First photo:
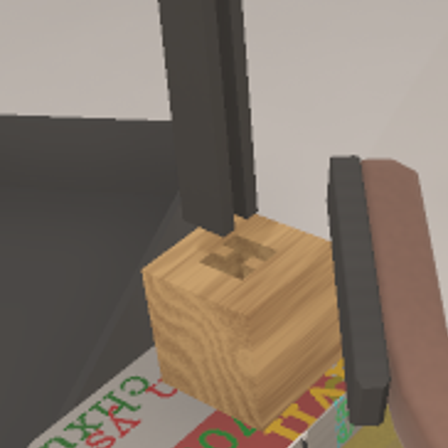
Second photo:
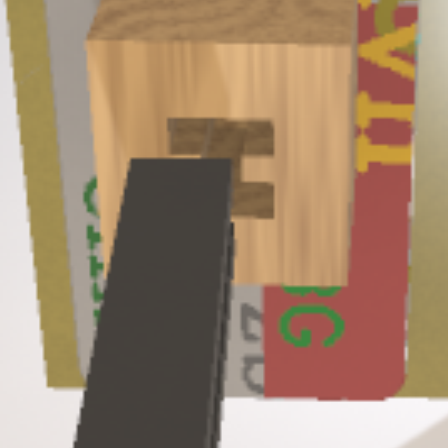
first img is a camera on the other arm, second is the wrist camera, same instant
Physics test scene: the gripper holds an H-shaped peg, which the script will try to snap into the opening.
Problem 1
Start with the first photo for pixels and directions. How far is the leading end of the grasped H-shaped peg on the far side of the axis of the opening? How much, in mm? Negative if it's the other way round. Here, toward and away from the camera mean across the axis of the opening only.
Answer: 1.6

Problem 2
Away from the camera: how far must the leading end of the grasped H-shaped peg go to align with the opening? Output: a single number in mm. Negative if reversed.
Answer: -1.6
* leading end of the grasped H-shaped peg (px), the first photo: (220, 217)
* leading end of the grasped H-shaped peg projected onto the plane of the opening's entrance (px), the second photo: (192, 170)
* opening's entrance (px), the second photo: (221, 168)
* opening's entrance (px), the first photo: (238, 256)
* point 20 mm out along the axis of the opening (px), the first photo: (223, 139)
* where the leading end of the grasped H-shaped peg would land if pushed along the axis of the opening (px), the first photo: (225, 252)
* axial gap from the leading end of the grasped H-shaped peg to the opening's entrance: 6.1 mm
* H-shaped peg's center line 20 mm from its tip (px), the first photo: (209, 99)

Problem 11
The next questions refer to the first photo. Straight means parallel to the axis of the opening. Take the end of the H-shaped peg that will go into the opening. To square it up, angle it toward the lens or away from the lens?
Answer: Toward the lens

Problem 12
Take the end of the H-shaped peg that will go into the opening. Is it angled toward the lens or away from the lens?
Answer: Away from the lens

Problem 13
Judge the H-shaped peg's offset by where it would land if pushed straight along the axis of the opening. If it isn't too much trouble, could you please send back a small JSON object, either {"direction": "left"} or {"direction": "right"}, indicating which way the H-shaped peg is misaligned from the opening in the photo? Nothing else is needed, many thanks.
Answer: {"direction": "left"}

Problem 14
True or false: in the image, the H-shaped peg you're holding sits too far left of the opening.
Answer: True
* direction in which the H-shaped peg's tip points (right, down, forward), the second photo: [0.00, -0.63, 0.78]
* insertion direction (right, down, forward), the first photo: [0.12, 0.86, 0.49]
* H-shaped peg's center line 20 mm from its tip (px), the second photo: (166, 334)
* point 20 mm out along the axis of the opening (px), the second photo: (196, 289)

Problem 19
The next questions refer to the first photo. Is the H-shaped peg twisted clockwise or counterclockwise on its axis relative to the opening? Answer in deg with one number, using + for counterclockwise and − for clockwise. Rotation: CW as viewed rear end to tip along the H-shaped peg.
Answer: 0.2

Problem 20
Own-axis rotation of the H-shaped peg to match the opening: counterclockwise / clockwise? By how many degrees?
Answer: 0.2° clockwise
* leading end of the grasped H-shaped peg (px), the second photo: (183, 204)

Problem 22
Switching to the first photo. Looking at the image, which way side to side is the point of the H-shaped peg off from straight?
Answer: Left

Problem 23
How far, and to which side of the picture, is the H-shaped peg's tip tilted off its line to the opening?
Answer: 1.8° to the left

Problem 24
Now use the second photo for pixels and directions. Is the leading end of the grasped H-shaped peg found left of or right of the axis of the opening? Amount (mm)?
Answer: 2.3 mm left
